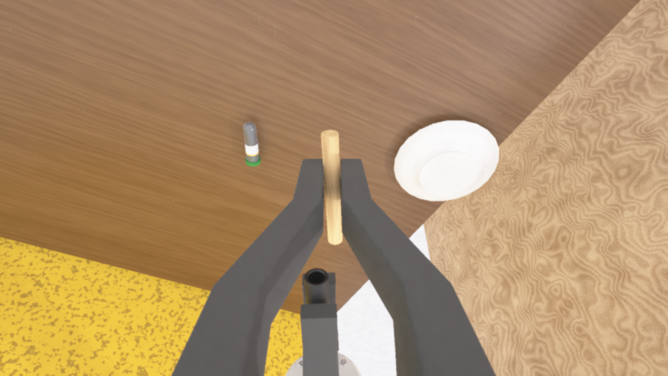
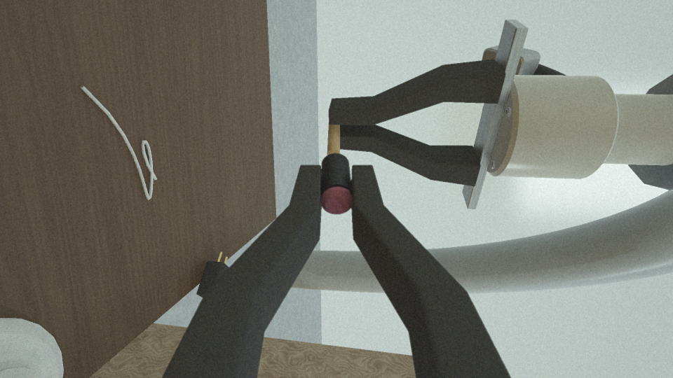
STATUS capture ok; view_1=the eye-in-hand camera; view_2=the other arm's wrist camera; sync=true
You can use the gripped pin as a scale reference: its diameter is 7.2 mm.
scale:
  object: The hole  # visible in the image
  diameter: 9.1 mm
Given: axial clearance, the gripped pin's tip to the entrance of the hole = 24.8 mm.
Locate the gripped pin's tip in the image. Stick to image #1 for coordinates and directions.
(335, 239)

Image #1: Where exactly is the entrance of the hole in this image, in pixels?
(316, 276)

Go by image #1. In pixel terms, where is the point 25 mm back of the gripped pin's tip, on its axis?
(333, 198)

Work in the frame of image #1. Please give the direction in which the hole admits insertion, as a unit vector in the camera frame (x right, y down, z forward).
[0.01, 0.85, 0.52]

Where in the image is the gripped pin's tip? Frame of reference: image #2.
(333, 155)

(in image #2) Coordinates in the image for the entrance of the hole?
(335, 164)

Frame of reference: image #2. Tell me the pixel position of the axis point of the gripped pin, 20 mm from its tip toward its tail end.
(333, 136)

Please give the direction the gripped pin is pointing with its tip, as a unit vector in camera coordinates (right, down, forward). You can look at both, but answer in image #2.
[-0.01, 0.64, -0.77]

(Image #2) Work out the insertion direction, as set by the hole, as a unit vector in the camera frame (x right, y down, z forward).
[0.03, 0.61, -0.79]

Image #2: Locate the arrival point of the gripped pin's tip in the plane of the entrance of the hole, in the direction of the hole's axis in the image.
(334, 181)

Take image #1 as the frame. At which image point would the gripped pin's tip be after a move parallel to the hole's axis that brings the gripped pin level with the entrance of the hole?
(335, 275)

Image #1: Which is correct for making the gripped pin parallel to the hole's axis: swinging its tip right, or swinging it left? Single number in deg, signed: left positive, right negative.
2

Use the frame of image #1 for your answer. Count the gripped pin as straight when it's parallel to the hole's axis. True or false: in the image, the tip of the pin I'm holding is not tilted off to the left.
True

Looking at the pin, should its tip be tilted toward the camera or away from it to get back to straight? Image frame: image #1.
toward

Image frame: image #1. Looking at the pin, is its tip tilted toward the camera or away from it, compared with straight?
away
